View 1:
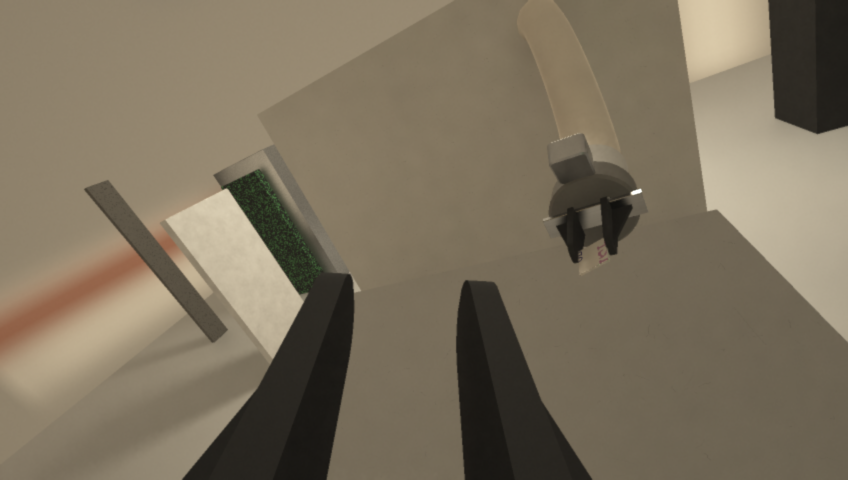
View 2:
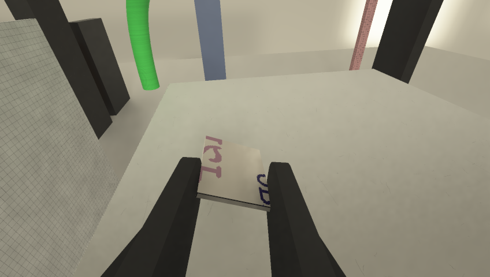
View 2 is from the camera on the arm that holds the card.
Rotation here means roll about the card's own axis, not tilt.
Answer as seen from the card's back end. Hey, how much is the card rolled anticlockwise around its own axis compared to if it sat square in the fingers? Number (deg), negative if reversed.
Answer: -17
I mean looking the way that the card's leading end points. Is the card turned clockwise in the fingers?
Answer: yes
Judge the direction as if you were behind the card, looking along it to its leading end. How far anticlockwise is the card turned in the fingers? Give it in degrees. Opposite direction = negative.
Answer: -17
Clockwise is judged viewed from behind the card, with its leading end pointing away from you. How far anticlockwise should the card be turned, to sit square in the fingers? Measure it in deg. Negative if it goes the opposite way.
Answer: 17
